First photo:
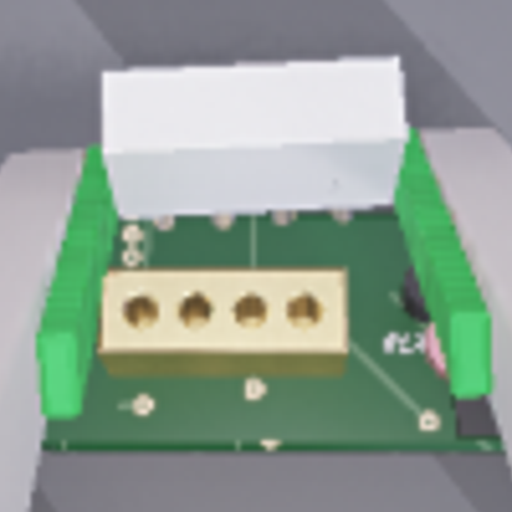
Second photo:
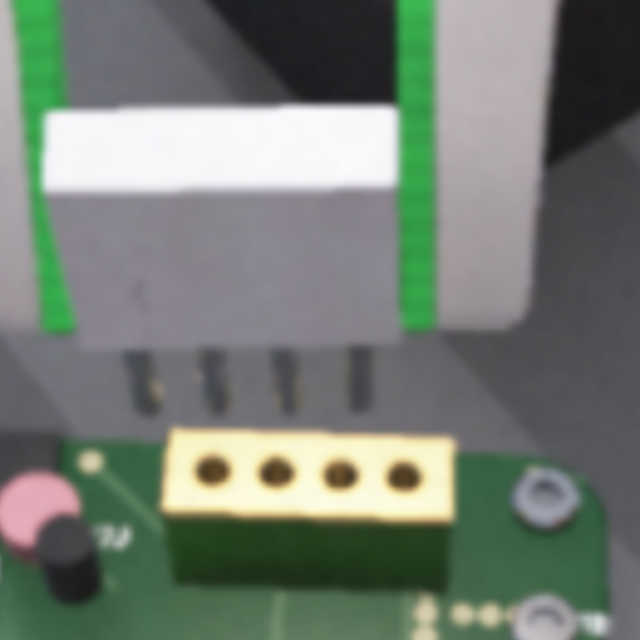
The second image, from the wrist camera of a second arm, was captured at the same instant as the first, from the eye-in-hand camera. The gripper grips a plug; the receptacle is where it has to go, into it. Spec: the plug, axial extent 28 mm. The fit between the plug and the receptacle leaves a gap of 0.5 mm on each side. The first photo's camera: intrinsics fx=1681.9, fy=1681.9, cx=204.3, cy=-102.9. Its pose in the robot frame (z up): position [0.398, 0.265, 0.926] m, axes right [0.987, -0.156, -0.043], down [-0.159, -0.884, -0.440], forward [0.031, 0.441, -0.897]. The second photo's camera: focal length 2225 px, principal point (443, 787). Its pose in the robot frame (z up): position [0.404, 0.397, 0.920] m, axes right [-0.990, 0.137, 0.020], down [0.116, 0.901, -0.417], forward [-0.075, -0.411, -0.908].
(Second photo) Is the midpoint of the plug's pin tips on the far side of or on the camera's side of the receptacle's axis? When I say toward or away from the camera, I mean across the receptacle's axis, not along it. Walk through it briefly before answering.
The second photo: leading end at (254, 404), receptacle at (308, 473)
The first photo: leading end at (253, 214), receptacle at (222, 309)
Let g be the gap along the axis, d the offset away from the second photo's camera, and s the offset to the right in the second photo
s ≈ -3.7 mm
In the second photo it looks 5.1 mm out along the axis: 0.54 g + 0.84 d + 0.02 s = 5.1
In the first photo it looks 7.4 mm out along the axis: 0.22 g - 0.98 d + 0.03 s = 7.4
Solving: g = 15.9 mm, d = -4.1 mm
So: Camera's side

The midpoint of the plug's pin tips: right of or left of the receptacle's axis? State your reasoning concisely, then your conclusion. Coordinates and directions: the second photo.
Leading end at (254, 404), receptacle at (308, 473)
Gap along the axis ≈ 16.0 mm
Pushed straight in, it lands at (265, 521)
Its miss has a component of 46.6 px left
Scale that way ≈ 12.67 px/mm
Offset = 46.6 / 12.67 = 3.7 mm
So: Left

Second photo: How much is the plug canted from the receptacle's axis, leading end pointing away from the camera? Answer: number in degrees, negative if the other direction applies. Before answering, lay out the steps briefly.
If it were straight, the plug would be seen about 35° from end-on
It's seen about 34° from end-on
Its back end leans 35 - 34 = 1° towards the camera, so its leading end points away from the camera
So: +1
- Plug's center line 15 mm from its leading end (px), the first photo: (252, 159)
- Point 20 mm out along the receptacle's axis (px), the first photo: (214, 256)
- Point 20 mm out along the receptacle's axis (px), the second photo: (299, 320)
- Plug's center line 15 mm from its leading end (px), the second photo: (237, 275)
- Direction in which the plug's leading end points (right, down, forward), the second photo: [0.00, 0.41, 0.91]
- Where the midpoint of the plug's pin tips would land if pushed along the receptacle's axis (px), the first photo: (255, 260)

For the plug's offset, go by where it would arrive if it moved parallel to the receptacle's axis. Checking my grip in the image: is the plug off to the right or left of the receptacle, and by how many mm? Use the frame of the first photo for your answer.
Right, 3.2 mm

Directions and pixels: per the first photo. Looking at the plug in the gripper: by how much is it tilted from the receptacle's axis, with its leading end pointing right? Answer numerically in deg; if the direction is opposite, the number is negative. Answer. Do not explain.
-1
